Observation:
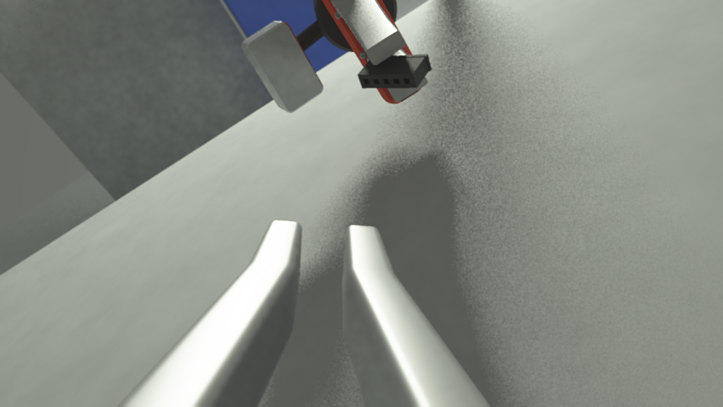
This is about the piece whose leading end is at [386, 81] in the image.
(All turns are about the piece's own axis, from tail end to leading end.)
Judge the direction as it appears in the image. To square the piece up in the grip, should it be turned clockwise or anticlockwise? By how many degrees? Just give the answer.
Anticlockwise, 16°
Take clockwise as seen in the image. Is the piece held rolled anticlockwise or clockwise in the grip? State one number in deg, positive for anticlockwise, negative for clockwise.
-16
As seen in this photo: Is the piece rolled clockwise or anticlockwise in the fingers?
Clockwise
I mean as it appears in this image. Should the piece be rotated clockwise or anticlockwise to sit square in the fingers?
Anticlockwise
